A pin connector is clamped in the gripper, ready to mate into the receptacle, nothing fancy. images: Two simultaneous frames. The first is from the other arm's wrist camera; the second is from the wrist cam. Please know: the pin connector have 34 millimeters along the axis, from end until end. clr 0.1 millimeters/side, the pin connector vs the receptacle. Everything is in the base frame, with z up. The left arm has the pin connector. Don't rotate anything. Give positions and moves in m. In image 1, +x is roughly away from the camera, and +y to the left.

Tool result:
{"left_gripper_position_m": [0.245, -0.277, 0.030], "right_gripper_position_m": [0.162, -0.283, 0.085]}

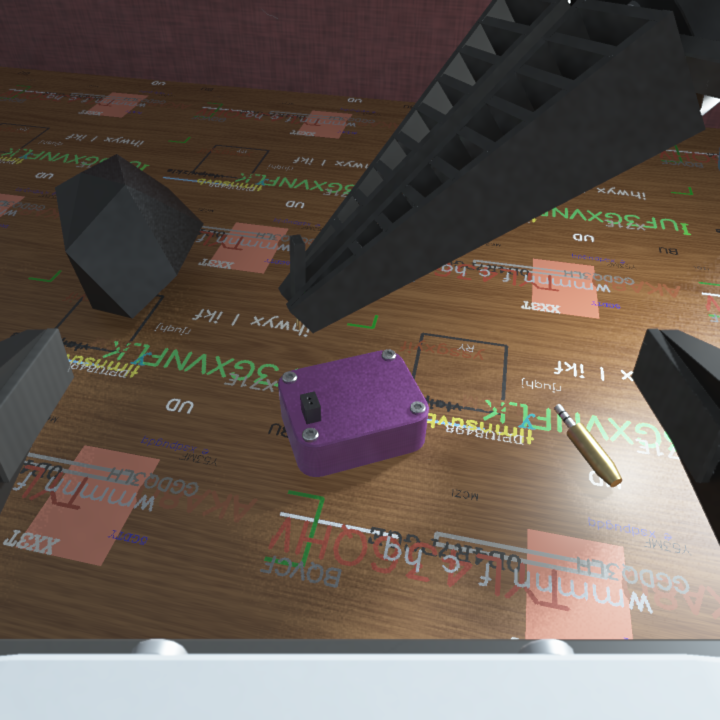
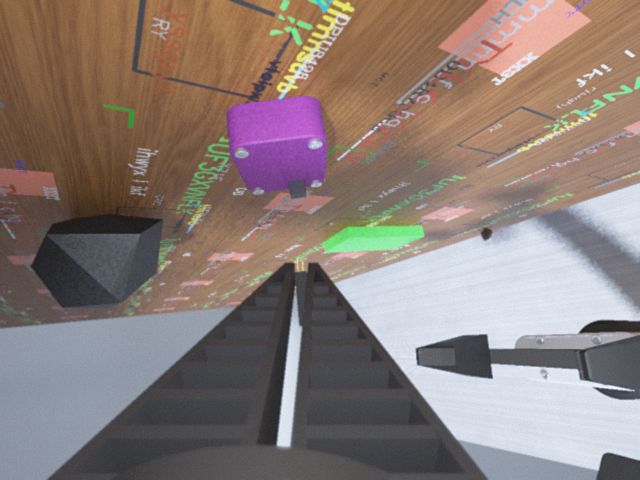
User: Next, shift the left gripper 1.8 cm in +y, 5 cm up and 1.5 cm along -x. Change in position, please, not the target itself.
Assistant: [-0.015, 0.018, 0.050]
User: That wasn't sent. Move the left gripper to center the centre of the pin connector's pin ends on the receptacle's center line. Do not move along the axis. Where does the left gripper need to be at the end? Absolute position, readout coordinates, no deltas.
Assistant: [0.241, -0.279, 0.030]
